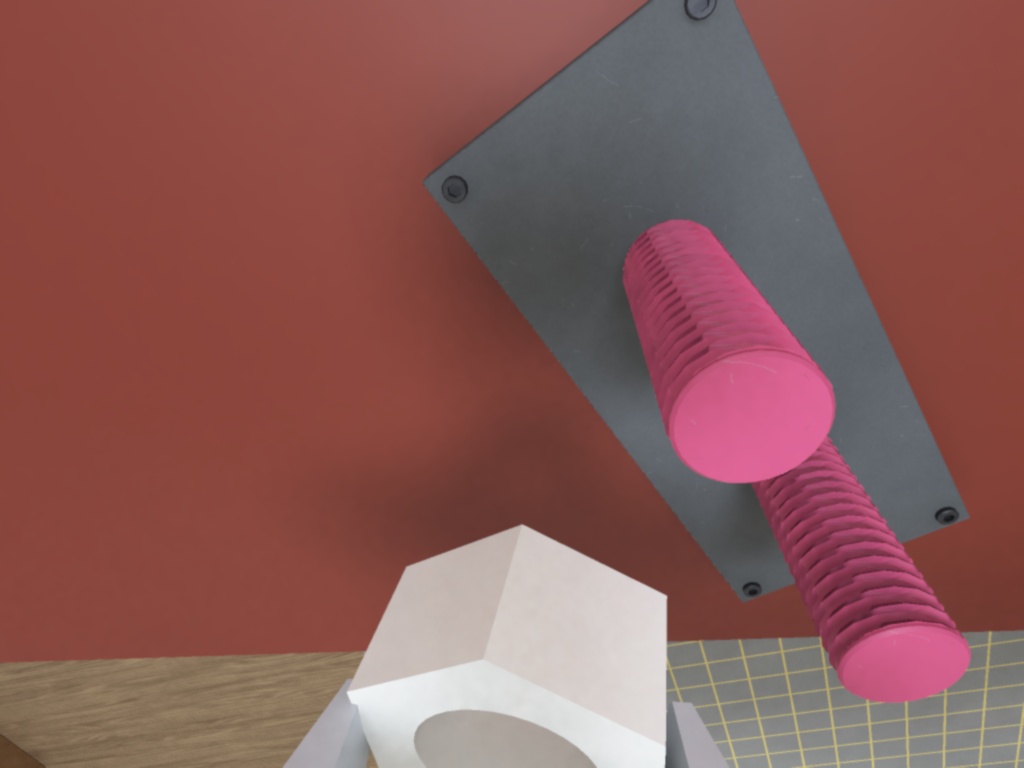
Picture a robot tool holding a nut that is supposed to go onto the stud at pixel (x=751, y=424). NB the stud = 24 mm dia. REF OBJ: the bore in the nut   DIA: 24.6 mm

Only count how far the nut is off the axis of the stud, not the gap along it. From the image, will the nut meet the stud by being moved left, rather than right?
No
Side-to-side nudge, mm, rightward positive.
36.3 mm
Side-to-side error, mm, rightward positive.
-36.3 mm
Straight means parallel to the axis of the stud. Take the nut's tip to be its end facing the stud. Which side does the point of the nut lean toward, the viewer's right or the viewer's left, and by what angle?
The viewer's right, 10°
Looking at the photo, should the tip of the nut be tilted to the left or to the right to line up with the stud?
To the left.
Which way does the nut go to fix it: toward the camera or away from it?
Toward the camera, 23.2 mm.
